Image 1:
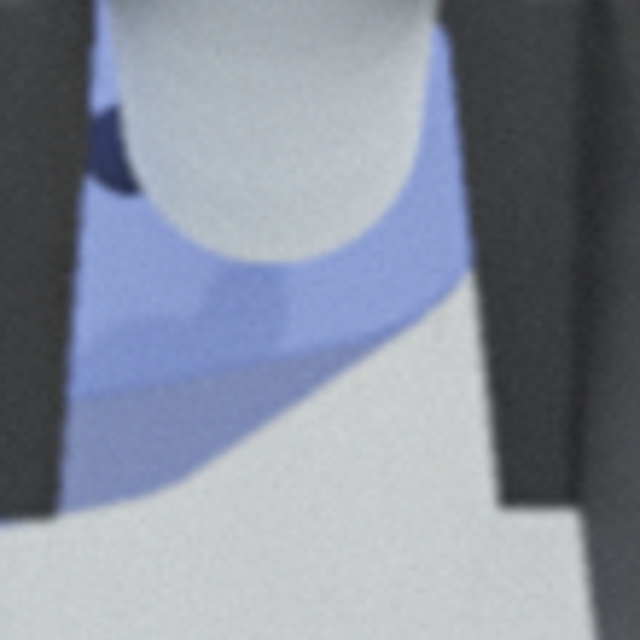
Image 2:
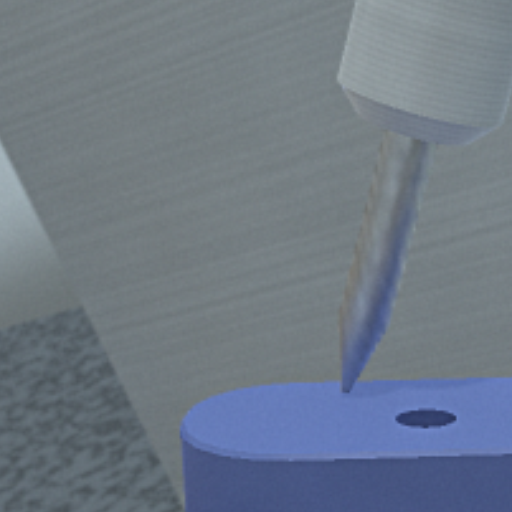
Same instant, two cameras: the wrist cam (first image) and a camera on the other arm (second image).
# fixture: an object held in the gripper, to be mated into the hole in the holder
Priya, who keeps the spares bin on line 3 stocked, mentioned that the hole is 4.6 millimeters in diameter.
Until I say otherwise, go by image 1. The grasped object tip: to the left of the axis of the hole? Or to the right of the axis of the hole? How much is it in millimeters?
Right, 7.3 mm
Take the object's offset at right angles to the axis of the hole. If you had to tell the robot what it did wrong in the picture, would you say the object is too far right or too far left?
I'd say it's too far right.
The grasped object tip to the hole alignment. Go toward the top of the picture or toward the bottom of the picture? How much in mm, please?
Up, 4.4 mm
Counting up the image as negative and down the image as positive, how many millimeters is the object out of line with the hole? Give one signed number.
+4.4 mm
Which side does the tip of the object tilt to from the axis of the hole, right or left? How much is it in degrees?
Right, 16°
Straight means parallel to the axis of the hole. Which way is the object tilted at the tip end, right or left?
Right
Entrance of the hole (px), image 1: (126, 149)
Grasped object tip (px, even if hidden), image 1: (274, 247)
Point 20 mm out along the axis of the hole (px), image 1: (234, 33)
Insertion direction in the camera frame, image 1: [-0.28, 0.41, 0.87]
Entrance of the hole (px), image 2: (425, 418)
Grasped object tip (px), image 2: (345, 391)
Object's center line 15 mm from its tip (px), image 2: (392, 207)
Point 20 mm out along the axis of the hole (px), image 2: (422, 146)
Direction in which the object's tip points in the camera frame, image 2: [-0.26, 0.89, 0.38]
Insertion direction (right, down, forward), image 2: [0.01, 0.94, 0.34]
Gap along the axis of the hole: 0.5 mm
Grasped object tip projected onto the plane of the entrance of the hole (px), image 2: (345, 398)
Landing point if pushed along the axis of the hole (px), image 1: (271, 250)
